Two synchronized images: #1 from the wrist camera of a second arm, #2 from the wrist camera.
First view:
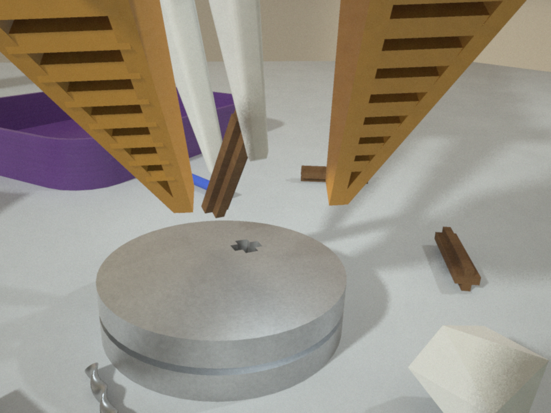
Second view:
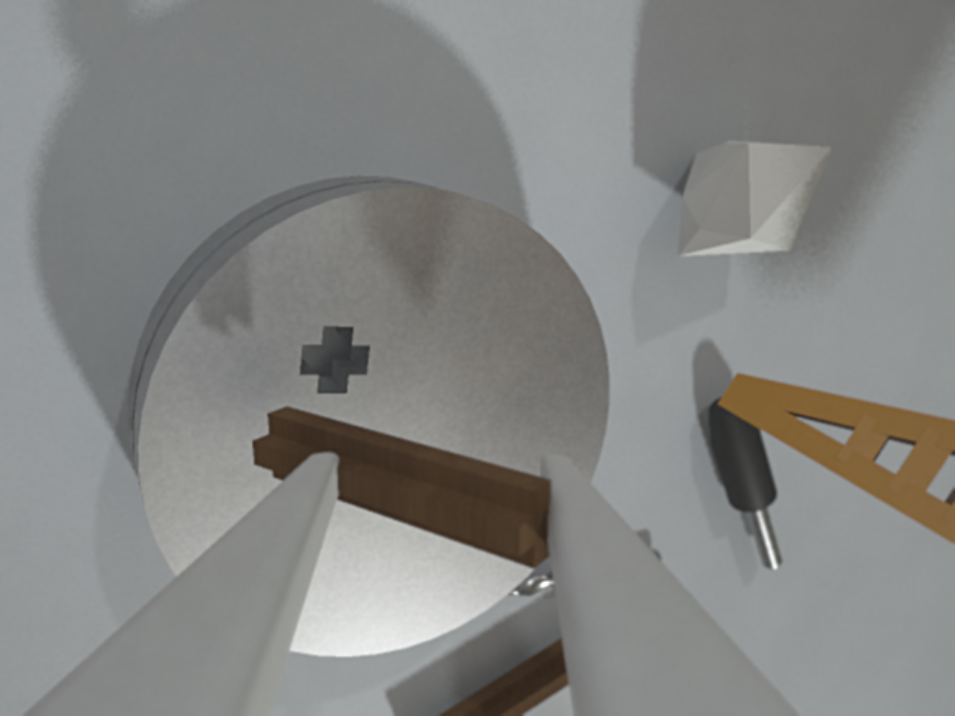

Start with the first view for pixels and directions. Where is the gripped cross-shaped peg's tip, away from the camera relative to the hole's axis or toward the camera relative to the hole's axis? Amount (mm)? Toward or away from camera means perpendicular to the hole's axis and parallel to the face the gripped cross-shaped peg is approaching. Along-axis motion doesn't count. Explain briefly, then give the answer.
The first view: tip at (214, 208), hole at (246, 245)
The second view: tip at (279, 441), hole at (335, 360)
Let g be the gap along the axis, d the offset away from the first view's camera, and s the offset to the right in the first view
s ≈ -9.3 mm
In the first view it looks 11.0 mm out along the axis: 0.9 g + 0.43 d + 0.01 s = 11.0
In the second view it looks 2.1 mm out along the axis: 0.4 g - 0.86 d - 0.33 s = 2.1
Solving: g = 9.6 mm, d = 5.6 mm
Final answer: Away, 5.6 mm
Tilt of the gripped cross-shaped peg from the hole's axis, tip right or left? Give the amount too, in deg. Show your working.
Tip at (214, 208)
20 mm back along its center line: (232, 158)
If it were straight, that would be at (214, 141)
The difference has a component of 18.6 px right
At about 3.67 px/mm, that's 18.6 / 3.67 = 5.1 mm
Its back end leans asin(5.1 / 20) = 15° that way, so its tip points left
Final answer: Left, 15°
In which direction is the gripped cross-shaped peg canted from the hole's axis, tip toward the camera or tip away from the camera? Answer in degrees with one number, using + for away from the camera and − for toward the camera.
25
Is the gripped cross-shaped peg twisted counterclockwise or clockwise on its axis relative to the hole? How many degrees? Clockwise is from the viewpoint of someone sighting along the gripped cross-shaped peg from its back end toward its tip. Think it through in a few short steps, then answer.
Across its tip, its midline runs from (203, 210) to (226, 206)
Matched to the hole, that would run from (202, 208) to (226, 207)
So it's rolled about 8° counterclockwise
Final answer: Counterclockwise, 8°
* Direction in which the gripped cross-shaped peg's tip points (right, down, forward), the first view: [-0.32, 0.67, 0.67]
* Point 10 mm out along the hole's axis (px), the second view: (360, 384)
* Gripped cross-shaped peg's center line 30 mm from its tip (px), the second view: (503, 512)
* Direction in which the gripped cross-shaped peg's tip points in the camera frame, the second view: [-0.81, -0.16, 0.56]
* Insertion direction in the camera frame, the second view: [-0.43, -0.28, 0.86]
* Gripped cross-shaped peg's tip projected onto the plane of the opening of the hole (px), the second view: (261, 412)
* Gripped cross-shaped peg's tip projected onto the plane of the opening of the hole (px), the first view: (214, 237)
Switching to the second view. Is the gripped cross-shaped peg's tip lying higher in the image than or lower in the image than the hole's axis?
Lower
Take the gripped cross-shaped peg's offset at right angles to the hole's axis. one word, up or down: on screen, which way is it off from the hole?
down
